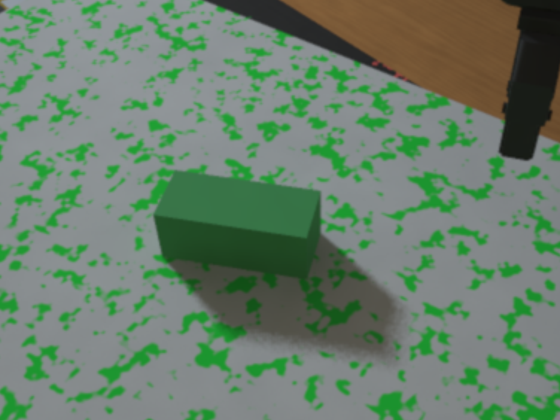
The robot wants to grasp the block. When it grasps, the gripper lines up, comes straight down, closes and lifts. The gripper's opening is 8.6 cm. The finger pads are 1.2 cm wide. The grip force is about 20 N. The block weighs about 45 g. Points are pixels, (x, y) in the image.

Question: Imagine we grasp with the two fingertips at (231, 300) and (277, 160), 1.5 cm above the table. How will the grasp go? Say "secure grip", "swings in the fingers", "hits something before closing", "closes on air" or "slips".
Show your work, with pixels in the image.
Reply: Way in: clear.
The fingers overlap it by 1.1 cm from their tips.
Width at the pads: 2.8 cm
Once gripped, the pads press on it head-on.
Weight: about 45 g
Center of mass: (240, 224), 0.7 cm horizontally from the middle of where it's gripped
The pads can hold that.
Answer: secure grip
